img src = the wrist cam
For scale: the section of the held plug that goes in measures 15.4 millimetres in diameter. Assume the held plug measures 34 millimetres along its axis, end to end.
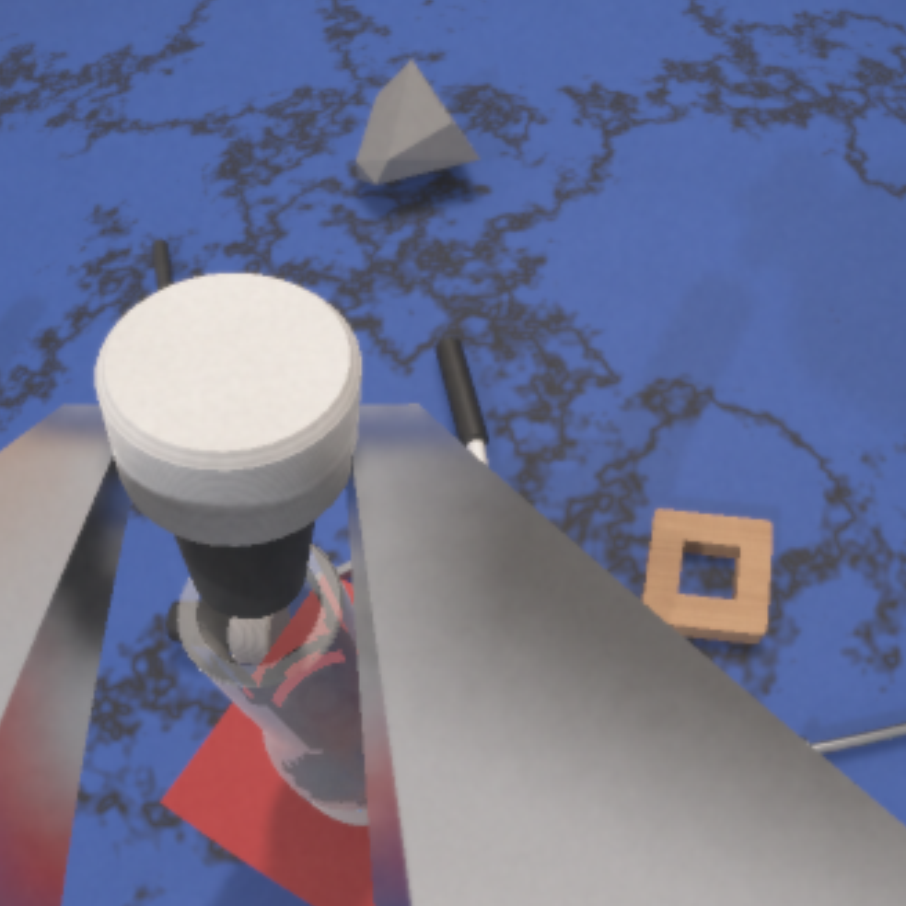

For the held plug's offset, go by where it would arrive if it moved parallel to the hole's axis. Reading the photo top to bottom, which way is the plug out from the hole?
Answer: Toward the bottom

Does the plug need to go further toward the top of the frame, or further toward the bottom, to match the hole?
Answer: Further toward the top

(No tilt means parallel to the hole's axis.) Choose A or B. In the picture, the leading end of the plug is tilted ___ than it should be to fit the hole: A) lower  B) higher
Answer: A

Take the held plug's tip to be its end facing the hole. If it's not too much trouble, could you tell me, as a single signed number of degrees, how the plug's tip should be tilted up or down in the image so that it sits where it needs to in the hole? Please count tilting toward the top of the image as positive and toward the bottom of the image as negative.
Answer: +3°

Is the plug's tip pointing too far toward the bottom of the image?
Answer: Yes

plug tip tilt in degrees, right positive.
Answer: -13

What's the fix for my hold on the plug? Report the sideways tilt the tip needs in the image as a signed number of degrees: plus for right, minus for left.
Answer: 13°

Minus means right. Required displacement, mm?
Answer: 2.9 mm
